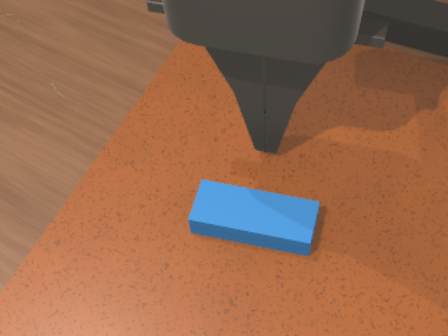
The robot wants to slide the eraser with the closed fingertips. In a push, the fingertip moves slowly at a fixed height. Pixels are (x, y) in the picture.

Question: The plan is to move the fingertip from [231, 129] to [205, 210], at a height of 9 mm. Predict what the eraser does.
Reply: It slides, and turns counterclockwise by about 25° (seen from above).
